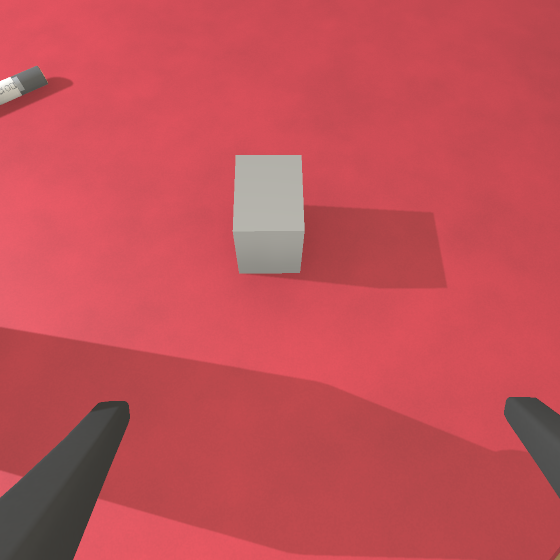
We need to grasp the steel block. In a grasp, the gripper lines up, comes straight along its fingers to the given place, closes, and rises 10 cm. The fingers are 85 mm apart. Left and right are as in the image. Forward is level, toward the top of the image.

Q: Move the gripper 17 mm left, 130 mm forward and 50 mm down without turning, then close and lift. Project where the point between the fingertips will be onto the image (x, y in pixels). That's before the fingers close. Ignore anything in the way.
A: (261, 130)

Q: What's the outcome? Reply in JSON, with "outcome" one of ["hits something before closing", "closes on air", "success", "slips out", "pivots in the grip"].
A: {"outcome": "closes on air"}
